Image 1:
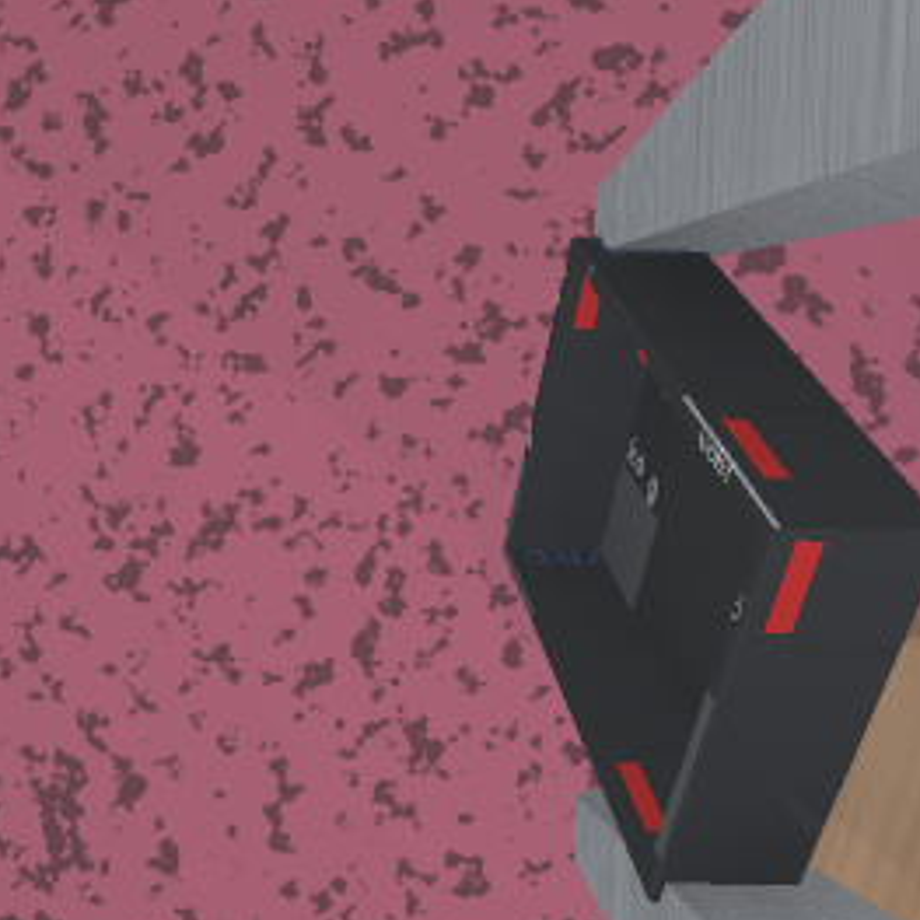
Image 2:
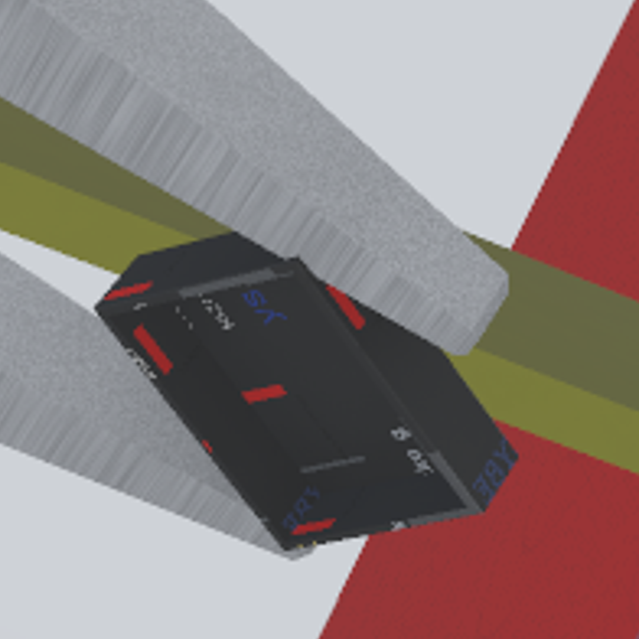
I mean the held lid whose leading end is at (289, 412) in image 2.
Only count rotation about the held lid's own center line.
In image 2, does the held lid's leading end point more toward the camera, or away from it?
Toward
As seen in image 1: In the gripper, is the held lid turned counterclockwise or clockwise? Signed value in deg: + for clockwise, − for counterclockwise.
30
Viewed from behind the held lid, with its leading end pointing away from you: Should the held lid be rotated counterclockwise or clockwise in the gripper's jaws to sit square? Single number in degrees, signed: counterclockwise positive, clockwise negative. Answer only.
-30
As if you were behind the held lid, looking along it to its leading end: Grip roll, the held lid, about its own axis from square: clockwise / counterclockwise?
Counterclockwise
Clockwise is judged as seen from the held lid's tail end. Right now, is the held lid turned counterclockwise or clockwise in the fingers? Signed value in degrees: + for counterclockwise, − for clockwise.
30
